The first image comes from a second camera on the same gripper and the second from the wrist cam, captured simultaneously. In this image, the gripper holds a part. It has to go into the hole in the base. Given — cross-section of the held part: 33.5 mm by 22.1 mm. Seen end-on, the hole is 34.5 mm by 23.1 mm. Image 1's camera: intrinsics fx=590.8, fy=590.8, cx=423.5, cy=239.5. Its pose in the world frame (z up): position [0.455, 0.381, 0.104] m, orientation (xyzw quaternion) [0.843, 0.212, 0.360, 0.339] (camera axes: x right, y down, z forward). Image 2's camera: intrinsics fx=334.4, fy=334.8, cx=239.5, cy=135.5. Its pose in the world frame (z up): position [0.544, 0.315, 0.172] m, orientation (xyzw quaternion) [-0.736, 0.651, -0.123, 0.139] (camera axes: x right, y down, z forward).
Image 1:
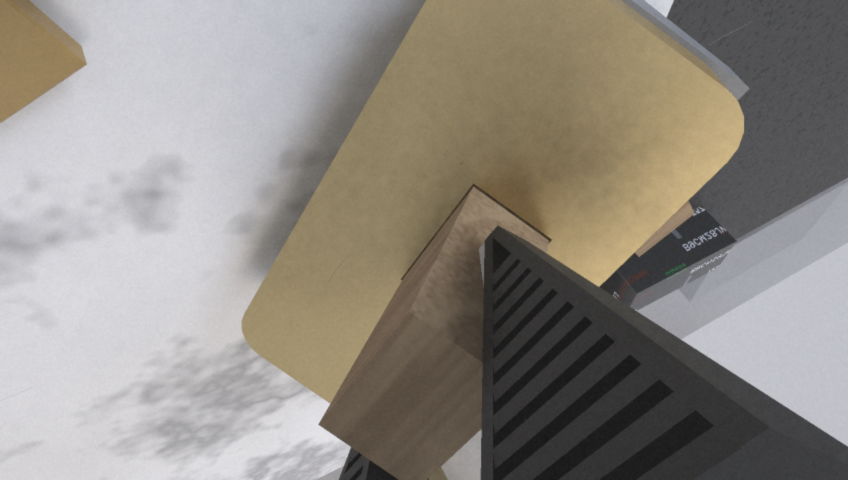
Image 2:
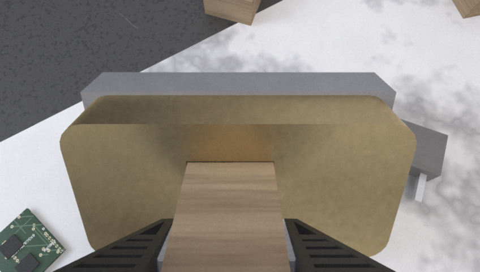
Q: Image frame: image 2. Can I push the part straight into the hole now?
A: Yes. It's lined up and straight, so slide it straight in.
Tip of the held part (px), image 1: (471, 261)
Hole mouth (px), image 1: (472, 260)
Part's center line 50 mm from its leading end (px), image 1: (418, 393)
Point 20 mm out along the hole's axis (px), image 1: (455, 303)
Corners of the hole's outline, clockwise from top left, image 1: (473, 183), (552, 239), (471, 328), (400, 279)
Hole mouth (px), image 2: (230, 184)
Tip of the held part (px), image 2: (230, 185)
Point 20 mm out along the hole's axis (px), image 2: (229, 219)
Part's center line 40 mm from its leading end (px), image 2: (227, 266)
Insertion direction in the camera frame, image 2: [0.00, -0.48, 0.88]
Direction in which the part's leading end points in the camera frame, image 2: [0.00, -0.48, 0.88]
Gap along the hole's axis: 0.2 mm
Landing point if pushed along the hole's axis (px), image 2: (230, 184)
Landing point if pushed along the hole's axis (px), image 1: (471, 261)
